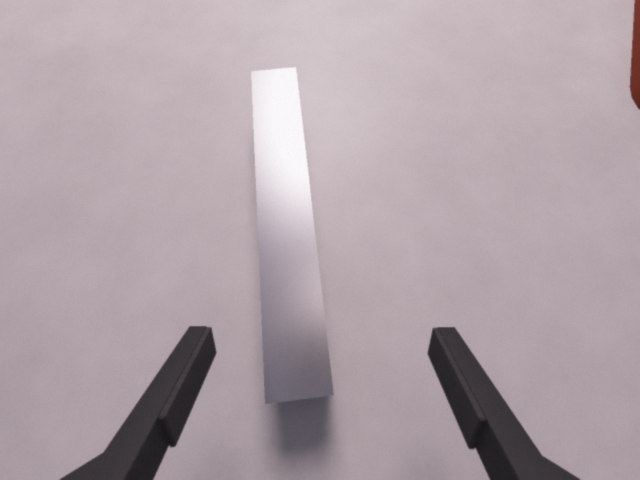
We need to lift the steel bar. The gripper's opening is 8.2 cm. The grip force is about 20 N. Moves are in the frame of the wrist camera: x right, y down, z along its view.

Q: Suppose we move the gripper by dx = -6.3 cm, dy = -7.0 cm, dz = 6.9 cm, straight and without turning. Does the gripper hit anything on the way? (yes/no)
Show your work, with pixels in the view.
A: Path of the gripper's tip: (321, 339) to (220, 189)
Height above the table: 5.6 cm to 1.6 cm
After 8.2 cm, a finger hits the steel bar at (315, 239).
Answer: yes

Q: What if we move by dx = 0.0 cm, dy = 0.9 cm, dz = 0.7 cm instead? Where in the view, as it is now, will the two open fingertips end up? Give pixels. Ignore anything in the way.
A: (221, 356) and (422, 357)

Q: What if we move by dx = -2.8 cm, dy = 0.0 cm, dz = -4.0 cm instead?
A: (35, 399) and (378, 401)
